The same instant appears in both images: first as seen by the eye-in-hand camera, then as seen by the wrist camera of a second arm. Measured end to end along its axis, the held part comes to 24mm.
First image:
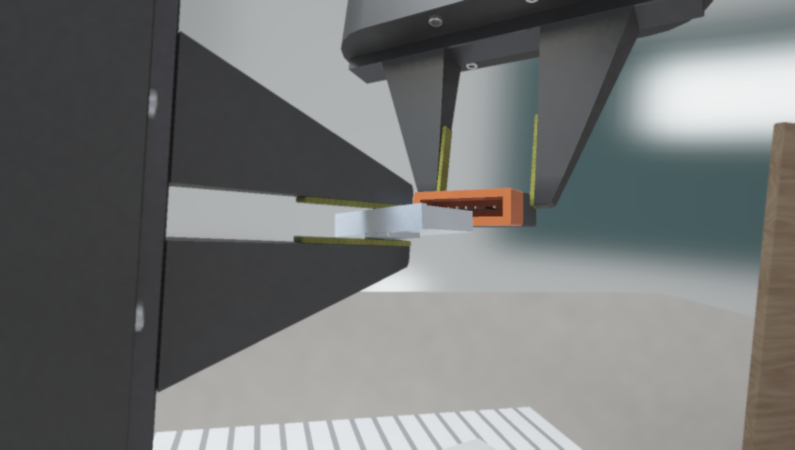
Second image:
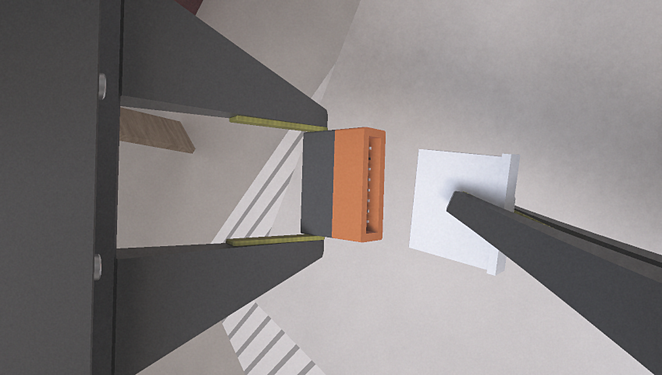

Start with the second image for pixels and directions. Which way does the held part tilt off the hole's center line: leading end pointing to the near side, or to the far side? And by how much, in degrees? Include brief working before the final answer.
If it were straight, the held part would be seen about 60° from end-on
It's seen about 60° from end-on
Its rear end leans 60 - 60 = 0°
=> 0°
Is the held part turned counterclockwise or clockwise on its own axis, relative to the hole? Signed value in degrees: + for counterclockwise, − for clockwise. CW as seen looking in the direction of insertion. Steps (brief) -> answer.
Across its leading end, its midline runs from (413, 245) to (423, 149)
Matched to the hole, that would run from (411, 246) to (425, 149)
So it's rolled about 4° counterclockwise
=> 4
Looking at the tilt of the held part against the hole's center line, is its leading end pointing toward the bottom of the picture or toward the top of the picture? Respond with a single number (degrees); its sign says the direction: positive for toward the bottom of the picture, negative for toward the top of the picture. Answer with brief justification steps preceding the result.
Leading end at (418, 198)
10 mm back along its center line: (451, 204)
If it were straight, that would be at (452, 199)
The difference has a component of 4.6 px toward the bottom of the picture
At about 3.86 px/mm, that's 4.6 / 3.86 = 1.2 mm
Its rear end leans asin(1.2 / 10) = 7° that way, so its leading end points toward the top of the picture
=> -7
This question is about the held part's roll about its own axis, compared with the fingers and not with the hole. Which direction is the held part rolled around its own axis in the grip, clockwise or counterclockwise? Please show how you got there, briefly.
Across its leading end, its midline runs from (413, 245) to (423, 149)
Square in the fingers, that would run from (410, 246) to (426, 149)
So it's rolled about 7° counterclockwise
=> counterclockwise
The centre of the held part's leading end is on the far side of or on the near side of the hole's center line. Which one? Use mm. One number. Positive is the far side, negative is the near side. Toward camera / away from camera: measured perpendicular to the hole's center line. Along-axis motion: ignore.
5.7
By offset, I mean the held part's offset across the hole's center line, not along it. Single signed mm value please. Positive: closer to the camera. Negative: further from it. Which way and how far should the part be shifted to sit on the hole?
5.7
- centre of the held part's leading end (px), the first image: (431, 225)
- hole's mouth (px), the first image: (459, 207)
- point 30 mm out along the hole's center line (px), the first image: (407, 199)
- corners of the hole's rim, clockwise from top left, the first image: (420, 199), (502, 196), (502, 216), (419, 217)
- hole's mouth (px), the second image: (373, 185)
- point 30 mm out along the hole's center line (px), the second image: (478, 188)
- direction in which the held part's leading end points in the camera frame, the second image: [-0.72, -0.14, 0.68]
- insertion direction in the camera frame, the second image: [-0.74, -0.03, 0.67]
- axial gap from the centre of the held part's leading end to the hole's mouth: 11.1 mm
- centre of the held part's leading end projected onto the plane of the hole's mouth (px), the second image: (384, 196)
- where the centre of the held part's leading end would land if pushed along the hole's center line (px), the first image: (449, 226)
